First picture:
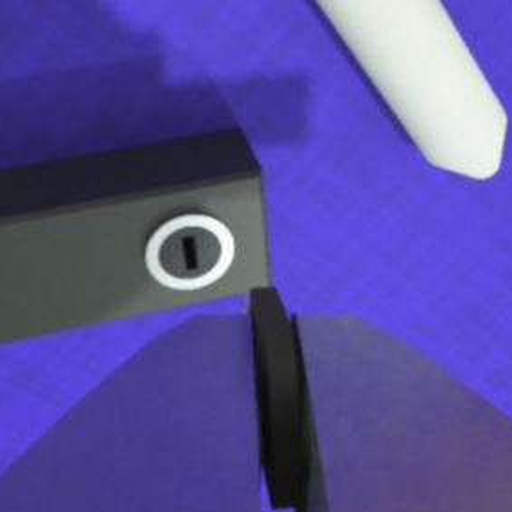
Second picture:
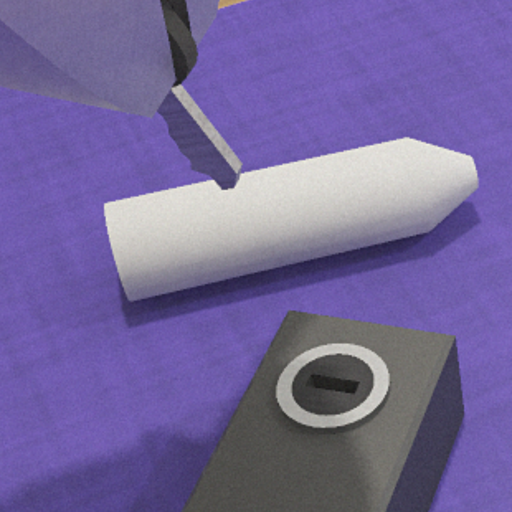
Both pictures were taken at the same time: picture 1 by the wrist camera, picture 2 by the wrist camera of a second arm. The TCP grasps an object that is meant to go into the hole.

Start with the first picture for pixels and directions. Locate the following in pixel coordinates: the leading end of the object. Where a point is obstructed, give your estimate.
(249, 309)
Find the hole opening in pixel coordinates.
(190, 253)
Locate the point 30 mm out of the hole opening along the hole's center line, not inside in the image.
(217, 345)
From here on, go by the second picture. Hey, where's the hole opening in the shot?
(333, 384)
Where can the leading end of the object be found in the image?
(230, 184)
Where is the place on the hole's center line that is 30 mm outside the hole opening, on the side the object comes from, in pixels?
(305, 254)
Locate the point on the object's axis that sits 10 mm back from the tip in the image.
(193, 137)
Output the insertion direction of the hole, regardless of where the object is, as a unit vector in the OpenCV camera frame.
[0.02, 0.72, 0.70]
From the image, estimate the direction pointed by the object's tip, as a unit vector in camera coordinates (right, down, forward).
[0.40, 0.65, 0.65]
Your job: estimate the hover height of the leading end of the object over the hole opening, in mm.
37.4
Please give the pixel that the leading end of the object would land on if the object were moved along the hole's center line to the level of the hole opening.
(272, 350)
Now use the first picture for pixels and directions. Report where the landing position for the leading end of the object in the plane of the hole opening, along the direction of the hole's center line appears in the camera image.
(207, 197)
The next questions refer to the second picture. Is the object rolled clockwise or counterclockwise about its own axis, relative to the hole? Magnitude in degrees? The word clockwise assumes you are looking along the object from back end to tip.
5° clockwise
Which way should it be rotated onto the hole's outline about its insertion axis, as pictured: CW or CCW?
CCW
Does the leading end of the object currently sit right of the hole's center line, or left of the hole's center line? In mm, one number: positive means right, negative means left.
-8.6
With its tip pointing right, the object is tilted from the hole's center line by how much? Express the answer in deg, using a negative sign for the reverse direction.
+21
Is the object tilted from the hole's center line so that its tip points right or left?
right
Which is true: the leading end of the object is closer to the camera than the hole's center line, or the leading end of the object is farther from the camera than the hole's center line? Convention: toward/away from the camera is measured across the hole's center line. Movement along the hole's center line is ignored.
farther
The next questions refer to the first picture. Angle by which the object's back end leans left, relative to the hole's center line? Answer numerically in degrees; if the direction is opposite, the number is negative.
+2
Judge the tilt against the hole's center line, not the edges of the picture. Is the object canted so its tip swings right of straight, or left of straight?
Right
